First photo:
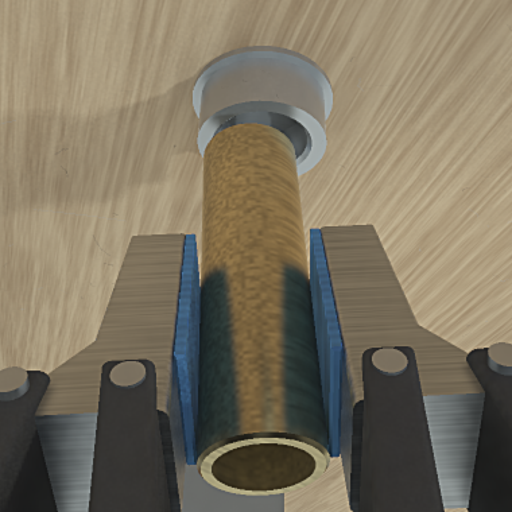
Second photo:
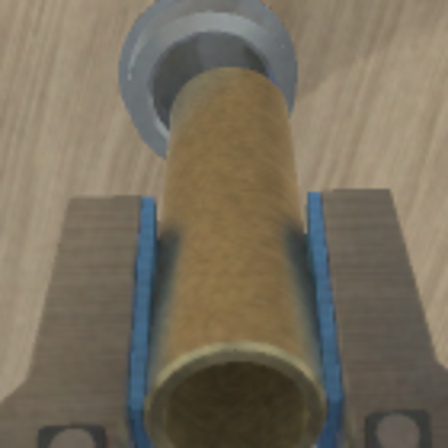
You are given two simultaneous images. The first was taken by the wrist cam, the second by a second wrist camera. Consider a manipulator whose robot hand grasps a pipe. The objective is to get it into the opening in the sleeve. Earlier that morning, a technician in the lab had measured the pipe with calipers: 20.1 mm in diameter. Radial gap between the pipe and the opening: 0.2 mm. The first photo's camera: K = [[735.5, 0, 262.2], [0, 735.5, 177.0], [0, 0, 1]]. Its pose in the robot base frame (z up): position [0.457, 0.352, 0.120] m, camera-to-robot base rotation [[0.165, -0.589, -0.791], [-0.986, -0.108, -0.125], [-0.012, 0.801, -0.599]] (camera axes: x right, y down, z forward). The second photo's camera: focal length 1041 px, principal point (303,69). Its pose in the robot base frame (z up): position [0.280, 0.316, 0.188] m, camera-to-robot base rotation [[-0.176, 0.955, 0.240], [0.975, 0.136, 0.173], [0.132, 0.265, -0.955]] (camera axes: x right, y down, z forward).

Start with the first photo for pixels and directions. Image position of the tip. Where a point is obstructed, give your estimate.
(249,158)

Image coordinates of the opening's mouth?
(262,144)

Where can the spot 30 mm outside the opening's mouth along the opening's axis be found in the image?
(260,260)

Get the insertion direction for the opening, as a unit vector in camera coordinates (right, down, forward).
[0.01, -0.80, 0.60]

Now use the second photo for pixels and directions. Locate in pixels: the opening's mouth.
(212,94)

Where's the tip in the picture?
(230,120)

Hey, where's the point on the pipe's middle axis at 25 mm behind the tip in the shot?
(231,200)

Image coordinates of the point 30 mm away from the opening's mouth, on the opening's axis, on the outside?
(222,153)

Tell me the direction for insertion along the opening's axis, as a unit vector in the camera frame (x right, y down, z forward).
[-0.13, -0.26, 0.96]

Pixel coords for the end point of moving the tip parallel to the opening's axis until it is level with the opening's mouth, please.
(227,109)

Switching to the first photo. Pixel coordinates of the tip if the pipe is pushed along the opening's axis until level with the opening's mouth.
(250,136)

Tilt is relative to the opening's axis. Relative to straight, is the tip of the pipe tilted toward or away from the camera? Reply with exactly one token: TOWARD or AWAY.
AWAY

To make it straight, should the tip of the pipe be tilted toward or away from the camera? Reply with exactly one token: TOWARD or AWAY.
TOWARD

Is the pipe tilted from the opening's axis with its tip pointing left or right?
Left

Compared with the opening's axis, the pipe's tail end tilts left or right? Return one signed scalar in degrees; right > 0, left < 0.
3

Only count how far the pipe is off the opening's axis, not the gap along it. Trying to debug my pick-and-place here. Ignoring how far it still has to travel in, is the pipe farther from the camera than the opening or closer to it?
Closer

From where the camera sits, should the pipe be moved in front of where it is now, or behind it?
behind
